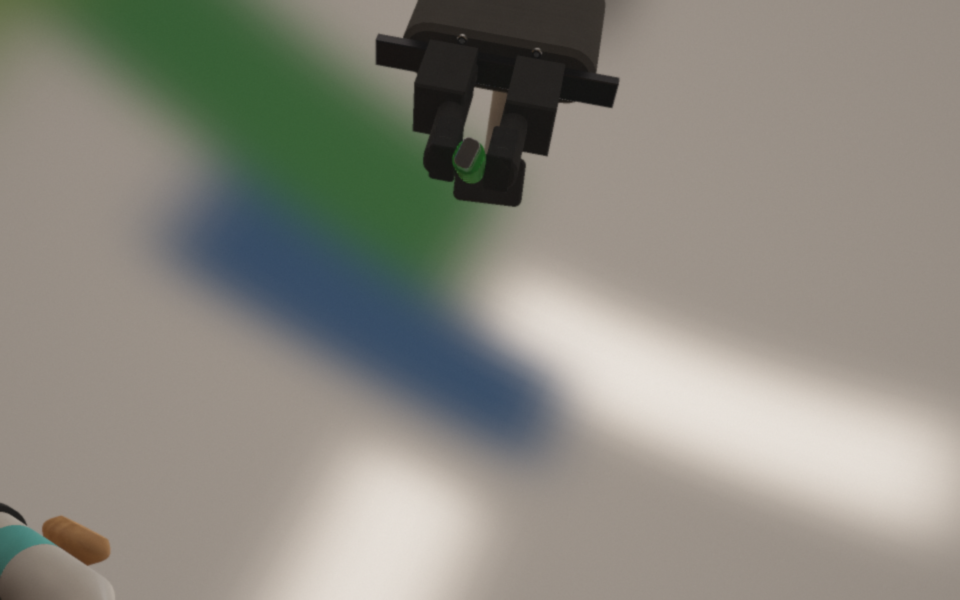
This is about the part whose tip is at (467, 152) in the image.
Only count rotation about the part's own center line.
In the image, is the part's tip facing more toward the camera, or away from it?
Toward

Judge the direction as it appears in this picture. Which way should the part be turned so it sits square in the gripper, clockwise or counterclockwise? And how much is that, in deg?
Counterclockwise, 16°

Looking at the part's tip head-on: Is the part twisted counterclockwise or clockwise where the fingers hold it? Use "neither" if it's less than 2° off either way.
Clockwise

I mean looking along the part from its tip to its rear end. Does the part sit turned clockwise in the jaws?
Yes

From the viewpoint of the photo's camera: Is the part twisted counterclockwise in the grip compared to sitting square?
No
